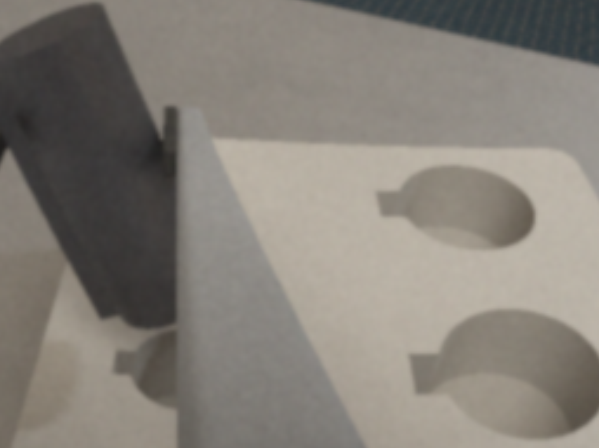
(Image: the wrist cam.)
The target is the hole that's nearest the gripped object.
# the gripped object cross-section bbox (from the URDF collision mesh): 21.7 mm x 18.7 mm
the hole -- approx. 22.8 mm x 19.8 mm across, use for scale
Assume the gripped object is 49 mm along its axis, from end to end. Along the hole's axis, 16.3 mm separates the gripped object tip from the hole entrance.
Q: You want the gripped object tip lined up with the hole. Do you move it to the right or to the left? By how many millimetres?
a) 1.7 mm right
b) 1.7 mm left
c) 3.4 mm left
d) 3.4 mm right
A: d
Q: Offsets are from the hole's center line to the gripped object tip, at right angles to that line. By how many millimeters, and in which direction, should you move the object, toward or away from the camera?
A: 2.9 mm toward the camera
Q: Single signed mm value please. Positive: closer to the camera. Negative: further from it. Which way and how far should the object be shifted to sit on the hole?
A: 2.9
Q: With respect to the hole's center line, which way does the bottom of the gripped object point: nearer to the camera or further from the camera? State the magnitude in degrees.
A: Nearer, 7 degrees
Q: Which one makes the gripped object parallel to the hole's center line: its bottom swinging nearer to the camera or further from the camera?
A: Further
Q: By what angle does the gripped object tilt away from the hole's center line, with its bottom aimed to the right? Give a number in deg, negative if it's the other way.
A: 23
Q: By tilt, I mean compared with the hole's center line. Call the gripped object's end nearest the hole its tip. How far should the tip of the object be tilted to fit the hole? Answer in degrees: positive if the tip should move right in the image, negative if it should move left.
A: -23°
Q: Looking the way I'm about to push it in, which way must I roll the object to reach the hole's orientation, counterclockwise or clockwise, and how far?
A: Clockwise, 6°.
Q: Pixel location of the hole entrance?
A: (186, 367)
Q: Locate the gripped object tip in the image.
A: (169, 292)
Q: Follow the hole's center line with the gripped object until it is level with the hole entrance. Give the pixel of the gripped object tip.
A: (167, 355)
